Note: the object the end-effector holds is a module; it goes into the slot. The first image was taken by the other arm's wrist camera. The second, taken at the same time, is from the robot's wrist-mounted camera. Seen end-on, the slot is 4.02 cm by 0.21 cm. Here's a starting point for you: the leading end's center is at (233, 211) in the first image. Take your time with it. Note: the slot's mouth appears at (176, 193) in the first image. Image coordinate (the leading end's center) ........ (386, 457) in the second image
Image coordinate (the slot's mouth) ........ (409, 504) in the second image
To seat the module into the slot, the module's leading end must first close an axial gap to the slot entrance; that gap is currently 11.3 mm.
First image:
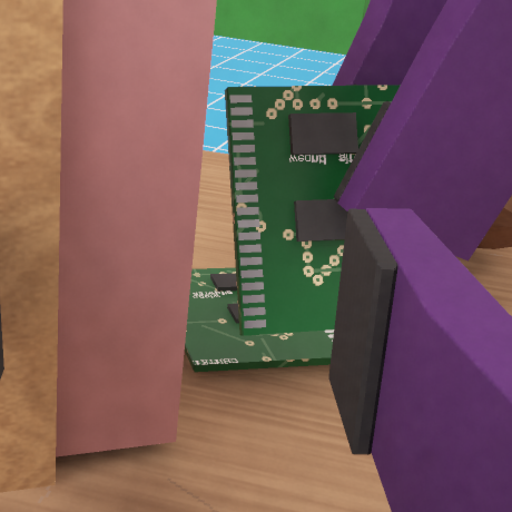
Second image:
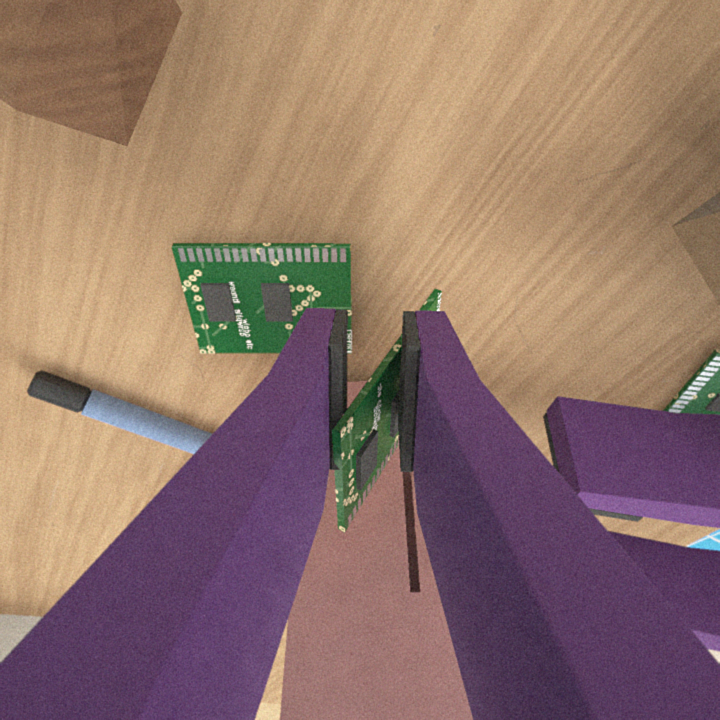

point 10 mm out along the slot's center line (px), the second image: (408, 480)
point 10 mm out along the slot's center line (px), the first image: (238, 191)
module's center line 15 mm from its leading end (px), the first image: (321, 207)
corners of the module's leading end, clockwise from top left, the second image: (421, 395), (427, 398), (345, 532), (338, 528)

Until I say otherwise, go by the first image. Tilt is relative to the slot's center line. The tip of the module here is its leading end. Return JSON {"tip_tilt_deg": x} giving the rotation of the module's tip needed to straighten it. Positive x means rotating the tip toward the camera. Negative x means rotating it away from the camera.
{"tip_tilt_deg": 5}

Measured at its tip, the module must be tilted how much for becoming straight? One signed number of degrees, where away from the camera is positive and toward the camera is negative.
-5°

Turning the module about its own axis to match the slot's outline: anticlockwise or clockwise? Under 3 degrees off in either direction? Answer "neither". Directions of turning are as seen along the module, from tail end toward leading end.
anticlockwise
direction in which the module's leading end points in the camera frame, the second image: [0.00, 0.69, 0.73]
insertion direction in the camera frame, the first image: [-0.96, 0.07, -0.27]

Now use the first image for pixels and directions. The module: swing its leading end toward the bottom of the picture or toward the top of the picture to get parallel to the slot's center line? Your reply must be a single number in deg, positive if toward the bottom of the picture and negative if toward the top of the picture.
+1

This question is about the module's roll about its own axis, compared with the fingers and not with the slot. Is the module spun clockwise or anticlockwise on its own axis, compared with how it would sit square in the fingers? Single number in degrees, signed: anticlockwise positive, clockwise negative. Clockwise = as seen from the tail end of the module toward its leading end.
-27
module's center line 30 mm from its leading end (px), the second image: (392, 364)
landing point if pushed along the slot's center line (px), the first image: (165, 214)
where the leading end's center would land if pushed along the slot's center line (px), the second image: (389, 485)

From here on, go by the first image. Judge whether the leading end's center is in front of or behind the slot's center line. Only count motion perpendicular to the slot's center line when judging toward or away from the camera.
behind

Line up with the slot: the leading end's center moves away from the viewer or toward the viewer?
toward

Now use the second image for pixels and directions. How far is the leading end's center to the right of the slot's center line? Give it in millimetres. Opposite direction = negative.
-4.3

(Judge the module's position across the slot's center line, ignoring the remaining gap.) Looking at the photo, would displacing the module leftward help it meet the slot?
No
